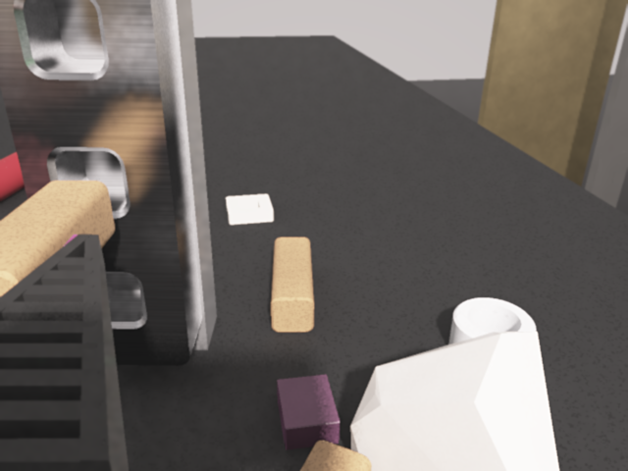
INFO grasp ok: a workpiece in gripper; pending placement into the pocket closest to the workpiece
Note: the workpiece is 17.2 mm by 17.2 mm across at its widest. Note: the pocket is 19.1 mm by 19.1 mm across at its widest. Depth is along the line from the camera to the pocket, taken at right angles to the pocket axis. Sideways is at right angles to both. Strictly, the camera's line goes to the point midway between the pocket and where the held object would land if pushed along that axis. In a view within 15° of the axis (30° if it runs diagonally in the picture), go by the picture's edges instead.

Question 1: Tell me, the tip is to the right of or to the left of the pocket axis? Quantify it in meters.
right, 0.0031 m
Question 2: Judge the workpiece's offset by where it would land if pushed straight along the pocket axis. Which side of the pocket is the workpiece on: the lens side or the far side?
the far side
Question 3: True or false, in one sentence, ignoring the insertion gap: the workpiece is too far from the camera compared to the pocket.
True, it is too far from the camera.
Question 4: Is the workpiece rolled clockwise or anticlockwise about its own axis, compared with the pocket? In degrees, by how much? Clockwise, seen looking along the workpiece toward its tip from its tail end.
anticlockwise, 1°
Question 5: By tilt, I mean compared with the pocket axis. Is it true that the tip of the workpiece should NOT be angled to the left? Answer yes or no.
no
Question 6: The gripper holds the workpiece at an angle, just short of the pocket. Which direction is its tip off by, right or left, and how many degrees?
Right, 2 degrees
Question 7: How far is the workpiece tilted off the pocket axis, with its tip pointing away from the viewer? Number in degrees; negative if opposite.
2
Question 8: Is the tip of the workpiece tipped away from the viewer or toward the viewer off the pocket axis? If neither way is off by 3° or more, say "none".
none
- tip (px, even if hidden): [82, 208]
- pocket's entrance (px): [89, 183]
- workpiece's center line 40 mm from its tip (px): [13, 277]
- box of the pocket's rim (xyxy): [49, 152, 126, 213]
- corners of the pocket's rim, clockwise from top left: [49, 152], [116, 153], [126, 213], [62, 212]
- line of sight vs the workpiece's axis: 31°
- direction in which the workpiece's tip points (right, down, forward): [0.00, -0.42, 0.91]
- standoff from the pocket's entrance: 0.0080 m
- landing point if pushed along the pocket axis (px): [92, 196]
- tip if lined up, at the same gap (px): [78, 194]
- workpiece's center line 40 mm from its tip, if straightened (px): [15, 283]
